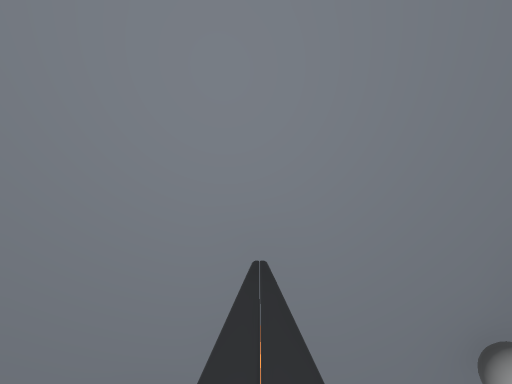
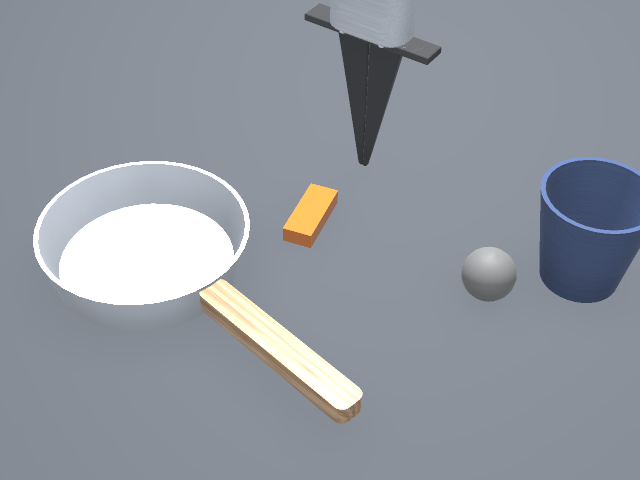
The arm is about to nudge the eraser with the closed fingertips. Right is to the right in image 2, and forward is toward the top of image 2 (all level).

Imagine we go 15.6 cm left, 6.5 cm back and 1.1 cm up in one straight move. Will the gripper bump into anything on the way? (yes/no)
yes
